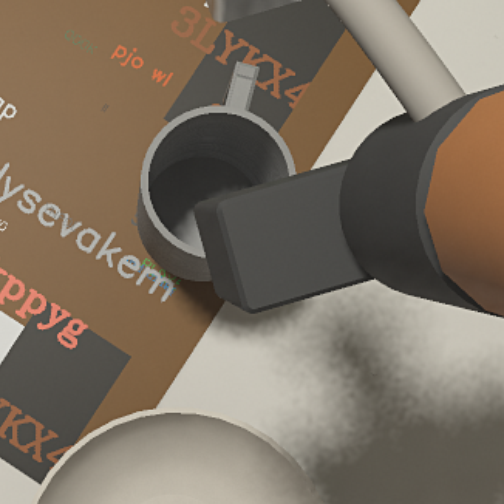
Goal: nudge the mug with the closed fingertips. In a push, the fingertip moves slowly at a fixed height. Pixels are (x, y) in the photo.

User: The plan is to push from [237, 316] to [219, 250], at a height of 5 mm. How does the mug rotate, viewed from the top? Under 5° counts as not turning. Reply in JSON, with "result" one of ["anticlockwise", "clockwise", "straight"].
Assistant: {"result": "straight"}
